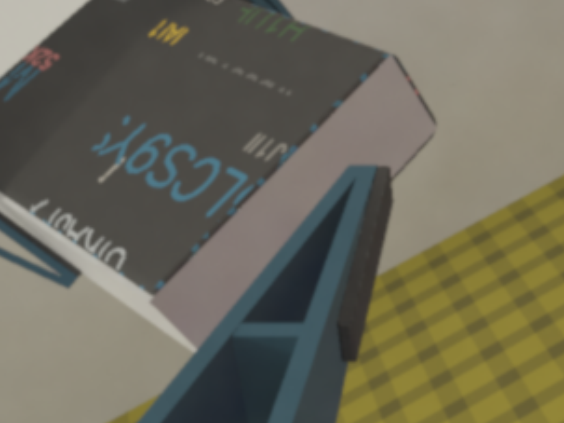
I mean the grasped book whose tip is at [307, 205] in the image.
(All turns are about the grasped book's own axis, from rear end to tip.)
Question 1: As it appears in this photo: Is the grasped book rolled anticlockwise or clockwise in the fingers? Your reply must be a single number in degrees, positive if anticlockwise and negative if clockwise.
-5.7

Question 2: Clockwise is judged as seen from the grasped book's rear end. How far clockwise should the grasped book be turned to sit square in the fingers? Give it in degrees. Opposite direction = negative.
+5.7
